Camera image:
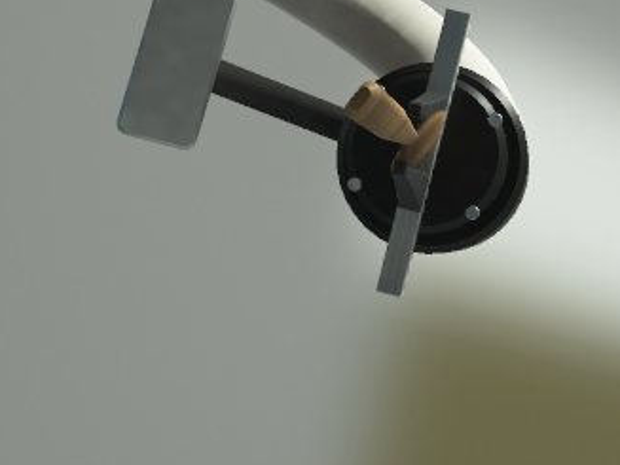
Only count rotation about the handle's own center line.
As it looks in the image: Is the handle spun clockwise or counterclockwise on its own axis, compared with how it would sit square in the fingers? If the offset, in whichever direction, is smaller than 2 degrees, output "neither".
Clockwise
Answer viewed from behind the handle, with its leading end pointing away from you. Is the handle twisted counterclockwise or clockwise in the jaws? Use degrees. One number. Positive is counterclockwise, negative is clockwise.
26
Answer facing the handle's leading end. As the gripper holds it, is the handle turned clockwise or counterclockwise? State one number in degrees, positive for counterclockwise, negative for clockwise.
-26
